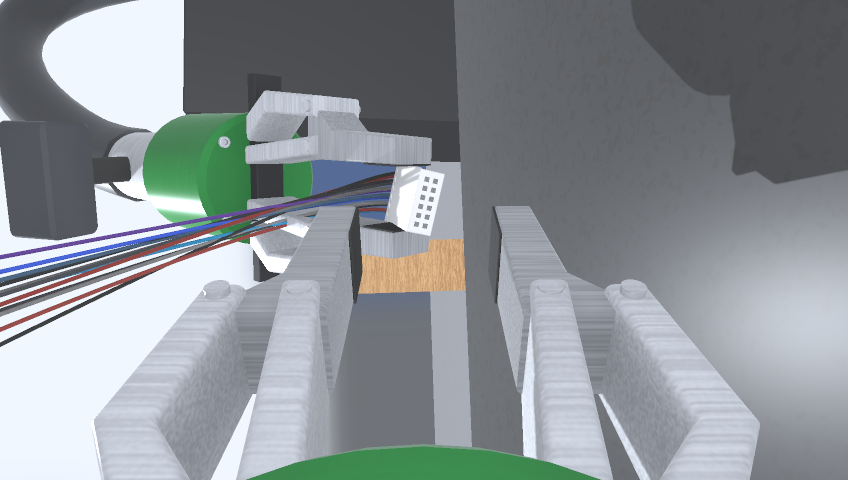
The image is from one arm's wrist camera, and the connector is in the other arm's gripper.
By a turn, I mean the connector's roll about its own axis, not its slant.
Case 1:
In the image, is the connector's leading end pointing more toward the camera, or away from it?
toward
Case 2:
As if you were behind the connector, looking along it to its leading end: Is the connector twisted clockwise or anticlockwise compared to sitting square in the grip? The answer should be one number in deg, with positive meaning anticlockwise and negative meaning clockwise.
12
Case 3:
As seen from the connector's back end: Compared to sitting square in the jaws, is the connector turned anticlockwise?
yes
